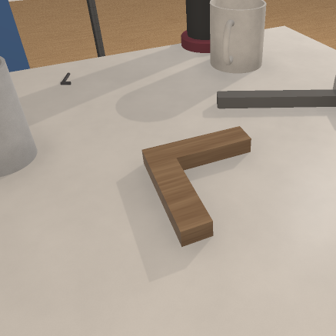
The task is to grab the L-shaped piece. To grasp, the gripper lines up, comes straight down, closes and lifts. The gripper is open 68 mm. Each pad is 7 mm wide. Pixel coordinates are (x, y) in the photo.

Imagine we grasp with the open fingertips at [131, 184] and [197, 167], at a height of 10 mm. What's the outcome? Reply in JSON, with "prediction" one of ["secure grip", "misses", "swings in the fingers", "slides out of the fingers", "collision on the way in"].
{"prediction": "secure grip"}
